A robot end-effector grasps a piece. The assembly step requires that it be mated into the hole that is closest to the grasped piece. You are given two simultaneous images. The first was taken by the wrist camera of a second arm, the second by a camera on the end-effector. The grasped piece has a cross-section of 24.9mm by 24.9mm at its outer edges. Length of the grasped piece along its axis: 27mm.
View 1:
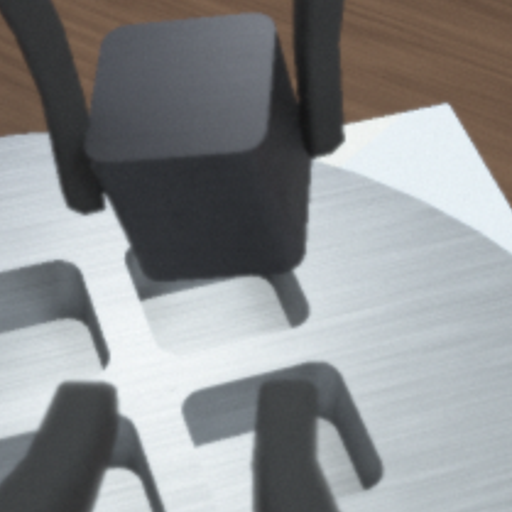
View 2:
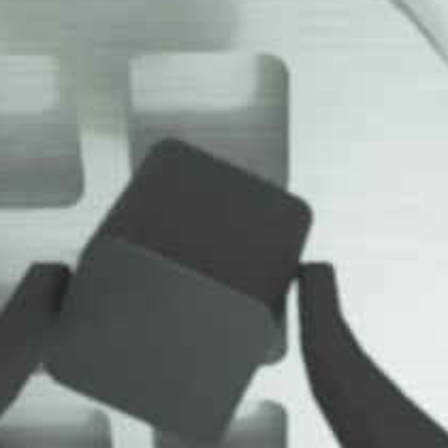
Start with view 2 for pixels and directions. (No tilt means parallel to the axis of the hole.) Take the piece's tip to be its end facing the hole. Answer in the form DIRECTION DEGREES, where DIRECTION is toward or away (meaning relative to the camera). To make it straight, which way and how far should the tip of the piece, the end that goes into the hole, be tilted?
away 2
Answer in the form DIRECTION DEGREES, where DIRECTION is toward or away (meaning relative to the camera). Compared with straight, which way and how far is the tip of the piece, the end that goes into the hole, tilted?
toward 2
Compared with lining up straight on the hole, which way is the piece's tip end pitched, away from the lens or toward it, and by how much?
Toward the lens, 2°
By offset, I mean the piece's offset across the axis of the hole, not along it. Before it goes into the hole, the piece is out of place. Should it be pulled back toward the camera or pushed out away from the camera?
Pulled back
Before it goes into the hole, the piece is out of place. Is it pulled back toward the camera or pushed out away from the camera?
Pushed out
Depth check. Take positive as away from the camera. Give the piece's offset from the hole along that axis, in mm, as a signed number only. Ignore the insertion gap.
+6.5
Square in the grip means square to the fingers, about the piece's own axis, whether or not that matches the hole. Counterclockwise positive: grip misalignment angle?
-23°
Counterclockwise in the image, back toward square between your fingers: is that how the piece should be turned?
Yes
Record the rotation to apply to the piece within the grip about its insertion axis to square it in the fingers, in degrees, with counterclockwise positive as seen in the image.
+23°
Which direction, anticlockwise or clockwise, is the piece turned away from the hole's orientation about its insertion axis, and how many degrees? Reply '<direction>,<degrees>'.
clockwise,23
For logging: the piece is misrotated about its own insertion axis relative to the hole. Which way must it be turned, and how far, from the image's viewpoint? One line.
counterclockwise 23 degrees
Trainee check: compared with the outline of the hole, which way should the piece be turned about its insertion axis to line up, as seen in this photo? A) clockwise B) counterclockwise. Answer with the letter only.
B
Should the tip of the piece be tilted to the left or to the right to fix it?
The tip should be tilted to the left.
